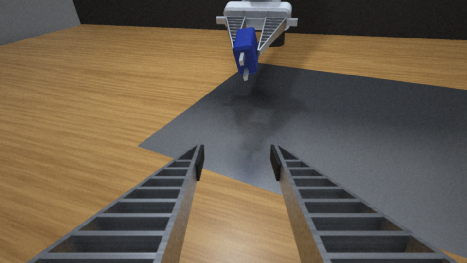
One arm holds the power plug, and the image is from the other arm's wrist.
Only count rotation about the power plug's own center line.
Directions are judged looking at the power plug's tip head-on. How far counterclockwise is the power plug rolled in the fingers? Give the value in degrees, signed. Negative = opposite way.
9

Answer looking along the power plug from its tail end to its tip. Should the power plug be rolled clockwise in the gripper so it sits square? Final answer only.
no

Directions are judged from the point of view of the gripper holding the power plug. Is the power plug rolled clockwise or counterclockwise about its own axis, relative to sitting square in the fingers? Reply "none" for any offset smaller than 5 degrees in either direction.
clockwise
